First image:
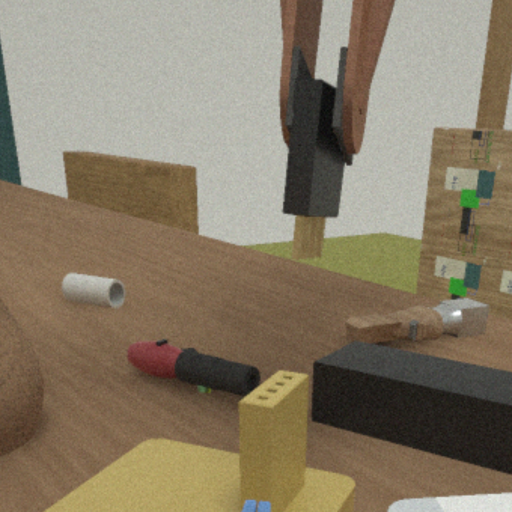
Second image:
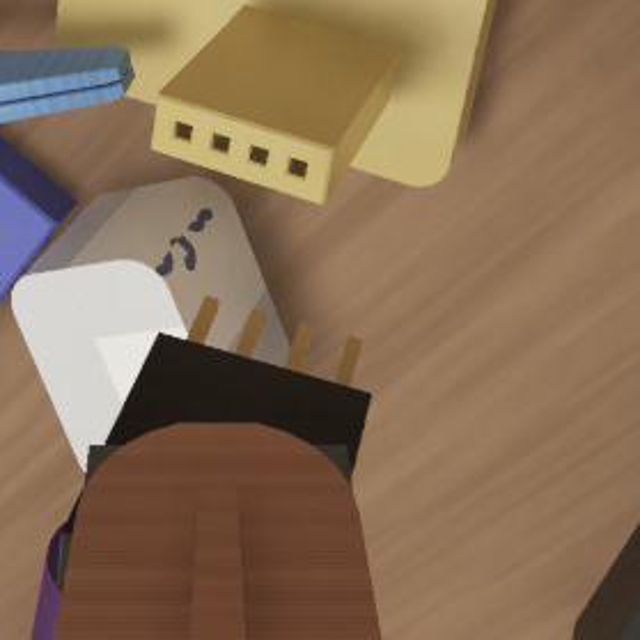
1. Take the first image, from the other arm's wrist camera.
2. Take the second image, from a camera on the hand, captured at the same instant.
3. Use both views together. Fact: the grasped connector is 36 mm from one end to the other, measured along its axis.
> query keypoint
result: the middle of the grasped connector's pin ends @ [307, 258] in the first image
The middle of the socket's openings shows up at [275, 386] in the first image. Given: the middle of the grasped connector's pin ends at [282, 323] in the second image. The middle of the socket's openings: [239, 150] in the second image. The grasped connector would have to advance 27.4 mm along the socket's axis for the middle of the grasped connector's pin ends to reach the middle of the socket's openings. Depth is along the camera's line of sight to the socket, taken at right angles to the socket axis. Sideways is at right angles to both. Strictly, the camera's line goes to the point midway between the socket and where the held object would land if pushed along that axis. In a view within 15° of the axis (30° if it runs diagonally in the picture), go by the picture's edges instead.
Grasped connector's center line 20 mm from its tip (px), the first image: [317, 166]
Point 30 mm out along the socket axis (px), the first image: [277, 256]
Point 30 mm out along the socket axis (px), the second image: [137, 278]
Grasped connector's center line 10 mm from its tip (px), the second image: [258, 387]
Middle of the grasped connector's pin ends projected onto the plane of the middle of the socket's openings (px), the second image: [356, 197]
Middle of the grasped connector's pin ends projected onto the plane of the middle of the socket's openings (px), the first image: [303, 368]
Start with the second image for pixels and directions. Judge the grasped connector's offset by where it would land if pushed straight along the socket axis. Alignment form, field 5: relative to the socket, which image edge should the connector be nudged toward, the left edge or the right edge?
Left edge
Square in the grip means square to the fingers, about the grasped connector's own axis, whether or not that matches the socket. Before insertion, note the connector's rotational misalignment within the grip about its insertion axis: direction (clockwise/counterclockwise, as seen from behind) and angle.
Clockwise, 8°
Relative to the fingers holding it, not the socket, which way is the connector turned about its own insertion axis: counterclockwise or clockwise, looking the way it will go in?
Clockwise
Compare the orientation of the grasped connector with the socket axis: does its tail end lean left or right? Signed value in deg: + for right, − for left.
+7
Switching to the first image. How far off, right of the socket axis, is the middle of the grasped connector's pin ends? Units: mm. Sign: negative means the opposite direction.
+6.7
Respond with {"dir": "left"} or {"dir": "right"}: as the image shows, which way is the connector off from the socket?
{"dir": "right"}
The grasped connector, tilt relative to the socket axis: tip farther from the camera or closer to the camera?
Closer
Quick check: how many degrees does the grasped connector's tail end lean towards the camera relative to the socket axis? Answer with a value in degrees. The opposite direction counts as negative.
-5
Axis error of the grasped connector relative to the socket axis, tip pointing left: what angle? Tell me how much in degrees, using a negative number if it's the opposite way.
+5
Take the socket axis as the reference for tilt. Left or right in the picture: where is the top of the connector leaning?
Right
